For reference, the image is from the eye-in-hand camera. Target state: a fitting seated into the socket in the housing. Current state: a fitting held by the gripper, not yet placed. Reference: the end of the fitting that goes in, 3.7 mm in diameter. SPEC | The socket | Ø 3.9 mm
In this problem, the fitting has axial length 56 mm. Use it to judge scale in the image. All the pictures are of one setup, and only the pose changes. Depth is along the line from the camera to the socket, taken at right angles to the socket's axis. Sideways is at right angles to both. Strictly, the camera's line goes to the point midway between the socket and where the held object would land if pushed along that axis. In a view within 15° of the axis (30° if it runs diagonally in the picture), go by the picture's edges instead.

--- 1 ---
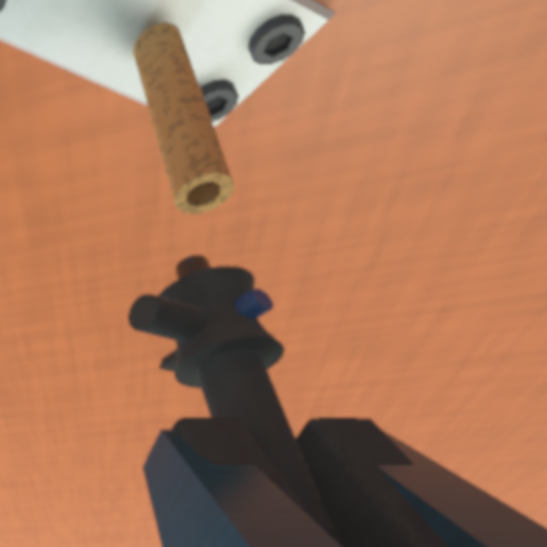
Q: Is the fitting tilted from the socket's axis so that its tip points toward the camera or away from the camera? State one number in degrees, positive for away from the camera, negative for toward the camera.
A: -3

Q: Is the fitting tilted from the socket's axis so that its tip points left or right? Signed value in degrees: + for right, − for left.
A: -3
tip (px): (190, 263)
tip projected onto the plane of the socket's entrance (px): (174, 204)

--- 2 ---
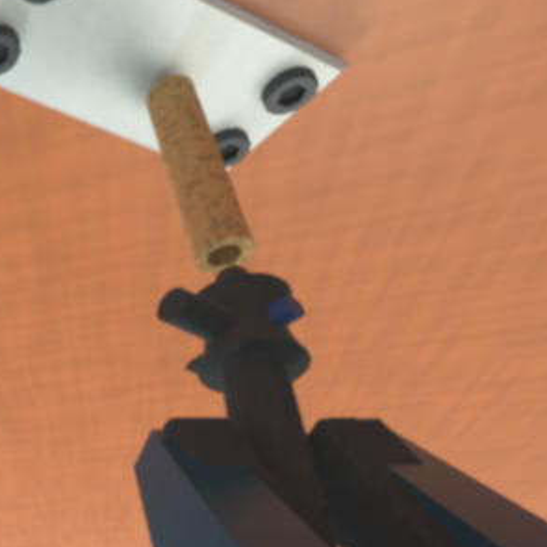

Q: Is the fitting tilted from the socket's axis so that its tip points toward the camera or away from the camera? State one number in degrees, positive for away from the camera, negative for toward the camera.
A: 6

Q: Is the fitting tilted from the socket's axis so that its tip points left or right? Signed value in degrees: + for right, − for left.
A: 4
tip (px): (231, 274)
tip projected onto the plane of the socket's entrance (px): (224, 255)

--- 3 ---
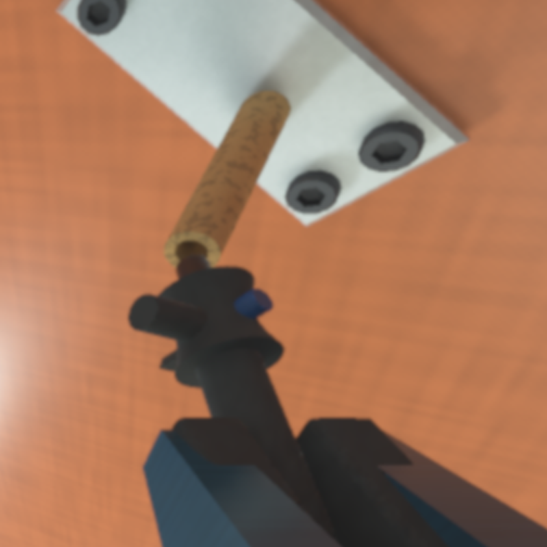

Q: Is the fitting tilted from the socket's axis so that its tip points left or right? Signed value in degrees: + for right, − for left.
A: -34
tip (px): (190, 263)
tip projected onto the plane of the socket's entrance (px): (203, 239)

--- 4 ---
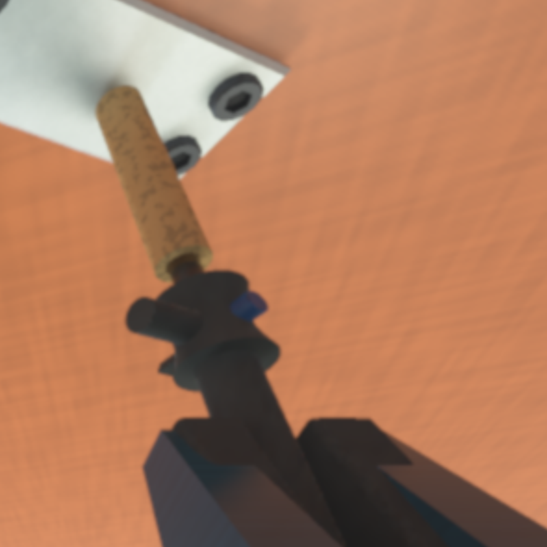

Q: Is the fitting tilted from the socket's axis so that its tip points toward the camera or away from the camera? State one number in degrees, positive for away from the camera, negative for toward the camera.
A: 0

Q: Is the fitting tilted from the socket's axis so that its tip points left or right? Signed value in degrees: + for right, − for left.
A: 0
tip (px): (185, 270)
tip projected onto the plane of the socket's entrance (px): (183, 264)

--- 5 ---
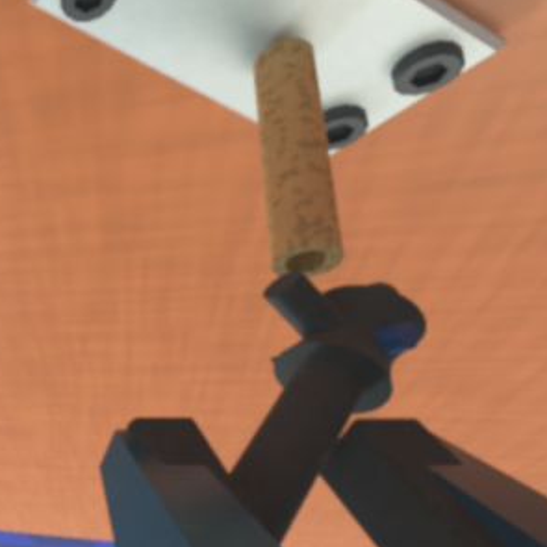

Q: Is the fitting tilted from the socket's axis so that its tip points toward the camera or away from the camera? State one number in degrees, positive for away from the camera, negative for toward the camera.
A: 20

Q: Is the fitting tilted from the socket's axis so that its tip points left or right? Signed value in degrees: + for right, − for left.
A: 22
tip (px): (380, 293)
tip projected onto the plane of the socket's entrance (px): (379, 286)
